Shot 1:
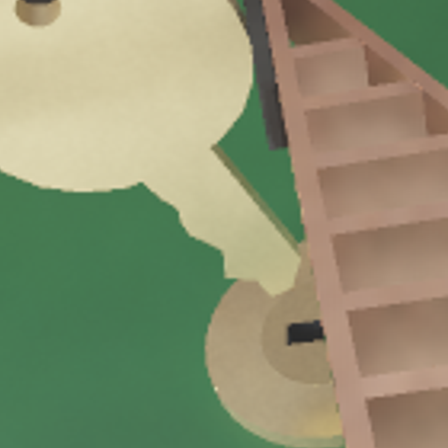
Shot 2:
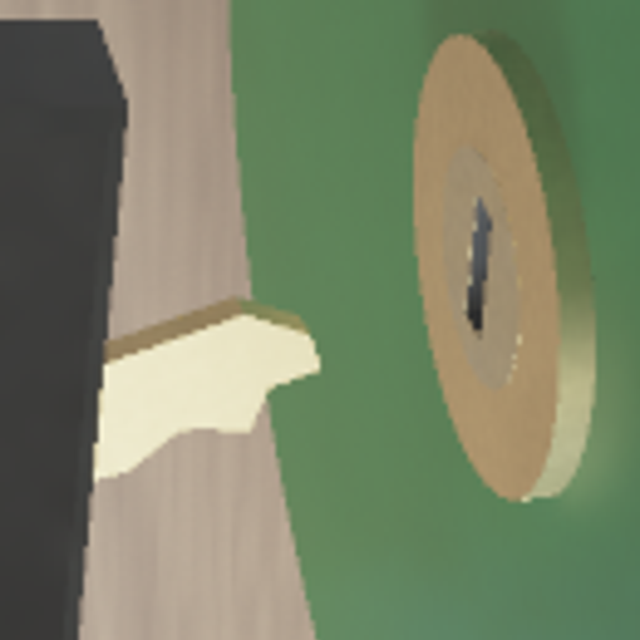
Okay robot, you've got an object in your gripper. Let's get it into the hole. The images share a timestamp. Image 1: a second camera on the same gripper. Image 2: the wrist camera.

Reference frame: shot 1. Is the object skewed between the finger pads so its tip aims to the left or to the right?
right

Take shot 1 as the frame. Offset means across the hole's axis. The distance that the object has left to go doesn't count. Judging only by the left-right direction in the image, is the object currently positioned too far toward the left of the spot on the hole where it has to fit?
Yes

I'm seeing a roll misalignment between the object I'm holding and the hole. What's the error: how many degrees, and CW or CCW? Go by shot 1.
7° CCW

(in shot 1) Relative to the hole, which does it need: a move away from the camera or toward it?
away

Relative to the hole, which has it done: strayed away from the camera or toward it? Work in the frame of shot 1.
toward
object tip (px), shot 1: x=280, y=284
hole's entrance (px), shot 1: x=325, y=329
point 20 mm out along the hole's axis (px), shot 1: x=275, y=191
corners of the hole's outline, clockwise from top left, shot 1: x=285, y=324, x=364, y=313, x=365, y=334, x=286, y=345
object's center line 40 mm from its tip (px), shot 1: x=53, y=15
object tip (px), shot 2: x=310, y=342
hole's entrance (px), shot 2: x=479, y=267
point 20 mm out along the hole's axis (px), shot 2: x=118, y=308
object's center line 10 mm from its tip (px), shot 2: x=138, y=403
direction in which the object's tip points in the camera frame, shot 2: [0.93, -0.34, -0.15]
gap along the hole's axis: 9.8 mm
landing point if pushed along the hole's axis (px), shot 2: x=488, y=322
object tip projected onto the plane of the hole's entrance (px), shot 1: x=304, y=349

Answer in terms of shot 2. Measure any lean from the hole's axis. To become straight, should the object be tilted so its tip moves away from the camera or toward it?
It should be tilted so its tip moves away from the camera.

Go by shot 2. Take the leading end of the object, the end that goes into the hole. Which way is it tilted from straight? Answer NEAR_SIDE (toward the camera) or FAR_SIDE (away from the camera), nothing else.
NEAR_SIDE
